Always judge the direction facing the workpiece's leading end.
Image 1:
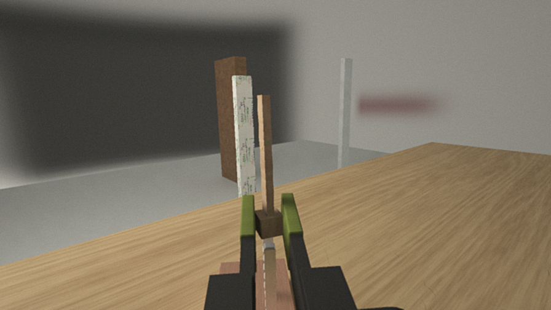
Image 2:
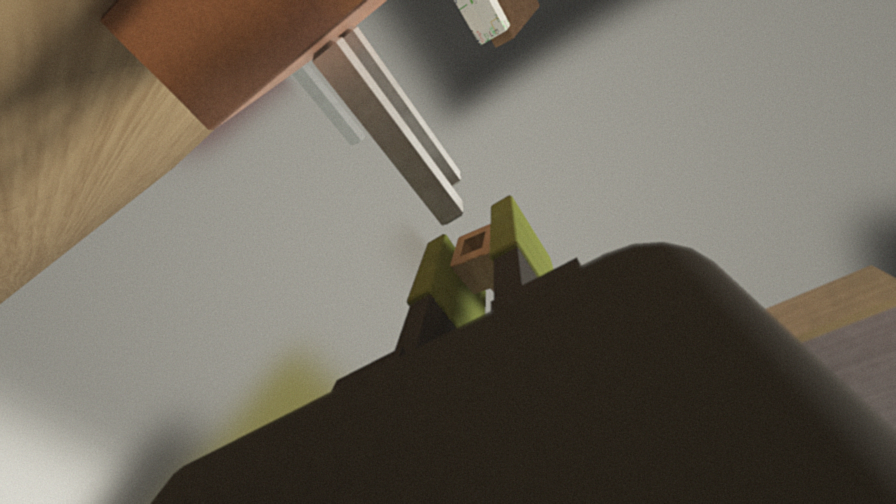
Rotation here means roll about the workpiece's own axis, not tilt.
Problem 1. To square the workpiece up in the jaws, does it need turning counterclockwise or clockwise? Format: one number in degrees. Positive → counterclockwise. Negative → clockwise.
14
